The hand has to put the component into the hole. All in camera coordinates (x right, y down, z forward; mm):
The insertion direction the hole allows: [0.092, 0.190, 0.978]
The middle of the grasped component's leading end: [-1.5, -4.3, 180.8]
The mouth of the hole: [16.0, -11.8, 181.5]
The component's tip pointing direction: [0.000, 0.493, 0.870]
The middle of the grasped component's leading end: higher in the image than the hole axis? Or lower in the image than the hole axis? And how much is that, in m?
lower, 0.0075 m
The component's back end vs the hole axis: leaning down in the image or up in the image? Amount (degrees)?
up, 19°
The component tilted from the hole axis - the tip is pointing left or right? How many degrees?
left, 5°
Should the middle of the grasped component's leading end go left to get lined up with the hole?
no
